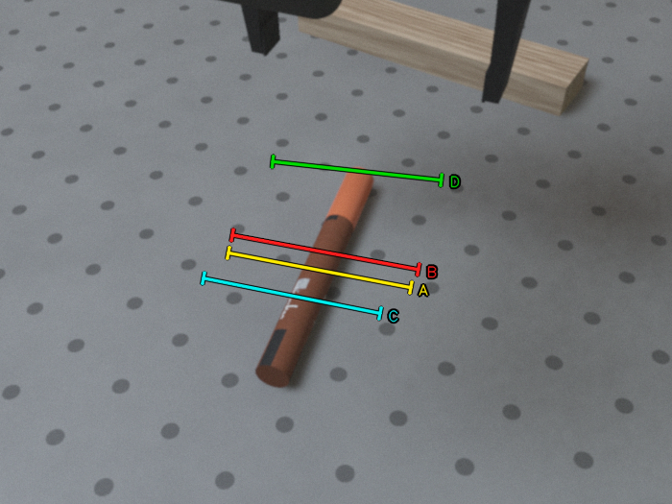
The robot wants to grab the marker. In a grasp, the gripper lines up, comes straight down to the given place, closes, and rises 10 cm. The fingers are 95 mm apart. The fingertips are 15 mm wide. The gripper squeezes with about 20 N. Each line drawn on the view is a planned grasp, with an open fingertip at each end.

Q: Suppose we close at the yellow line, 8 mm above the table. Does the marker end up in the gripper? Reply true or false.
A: true
